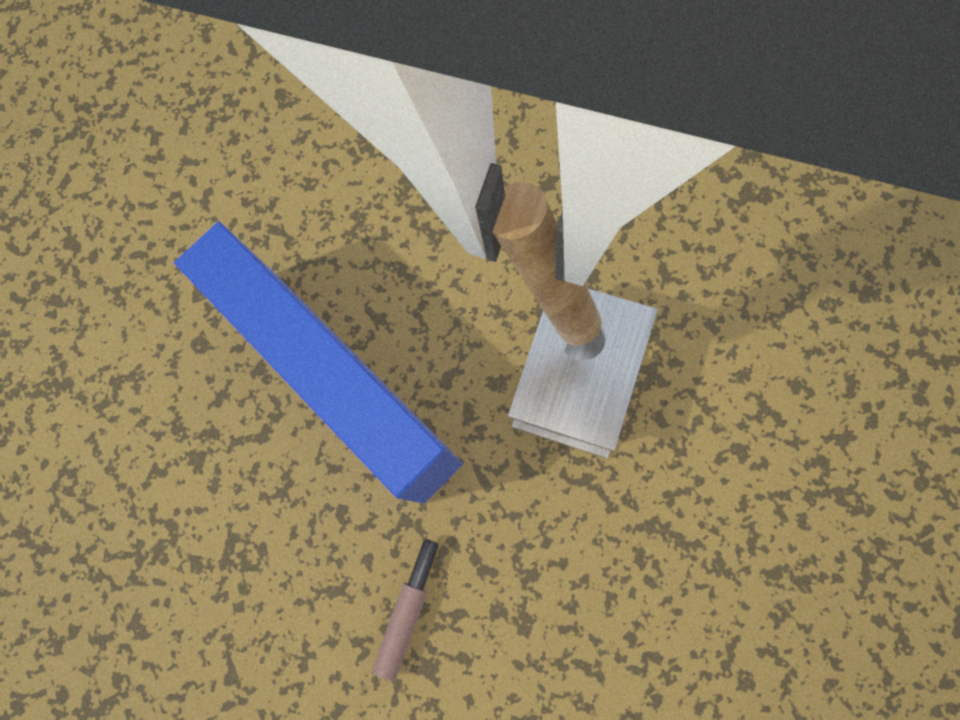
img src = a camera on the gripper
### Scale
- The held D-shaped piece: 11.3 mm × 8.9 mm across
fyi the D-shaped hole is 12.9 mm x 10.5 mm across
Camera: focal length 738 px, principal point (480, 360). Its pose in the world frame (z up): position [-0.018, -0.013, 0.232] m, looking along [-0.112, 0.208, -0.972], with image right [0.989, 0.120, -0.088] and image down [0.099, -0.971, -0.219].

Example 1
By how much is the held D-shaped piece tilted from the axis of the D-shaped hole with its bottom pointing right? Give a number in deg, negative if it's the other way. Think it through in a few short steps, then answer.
Bottom at (578, 323)
50 mm back along its center line: (526, 230)
If it were straight, that would be at (590, 250)
The difference has a component of 63.0 px left
At about 5.43 px/mm, that's 63.0 / 5.43 = 11.6 mm
Its back end leans asin(11.6 / 50) = 13° that way, so its bottom points right
So: 13

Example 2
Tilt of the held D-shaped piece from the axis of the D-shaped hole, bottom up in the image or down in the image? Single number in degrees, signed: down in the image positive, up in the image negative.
6

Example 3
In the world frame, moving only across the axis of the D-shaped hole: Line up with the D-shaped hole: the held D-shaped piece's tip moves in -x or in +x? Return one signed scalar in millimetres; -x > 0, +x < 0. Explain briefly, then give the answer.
Move right ≈ 2.4 mm, along [0.99, 0.12, 0.00]
Move down in the image ≈ -3.3 mm, along [0.12, -0.99, 0.00]
x: 2.4 × 0.99 + -3.3 × 0.12 = 2.0 mm
So: -2.0

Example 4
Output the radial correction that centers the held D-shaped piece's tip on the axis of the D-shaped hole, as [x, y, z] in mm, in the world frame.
[2.0, 3.6, 0.0]

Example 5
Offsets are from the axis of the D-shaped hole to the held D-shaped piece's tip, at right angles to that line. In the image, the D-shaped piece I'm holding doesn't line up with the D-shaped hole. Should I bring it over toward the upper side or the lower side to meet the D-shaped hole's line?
upper

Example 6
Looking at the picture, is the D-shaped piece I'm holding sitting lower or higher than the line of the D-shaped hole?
lower

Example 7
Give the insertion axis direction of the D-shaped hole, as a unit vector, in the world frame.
[0.00, 0.00, -1.00]

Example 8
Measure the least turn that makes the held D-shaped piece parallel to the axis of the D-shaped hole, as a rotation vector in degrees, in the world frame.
[4, 14, 0]
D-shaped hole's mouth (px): (582, 338)
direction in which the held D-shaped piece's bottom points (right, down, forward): [0.32, 0.31, 0.90]

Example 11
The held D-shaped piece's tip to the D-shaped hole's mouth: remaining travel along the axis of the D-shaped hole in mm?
Can't tell exactly when looking along the axis: about 21 to 43 mm. A look from the side would settle it.
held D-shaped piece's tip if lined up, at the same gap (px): (588, 310)
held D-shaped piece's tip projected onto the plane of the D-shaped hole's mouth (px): (574, 349)
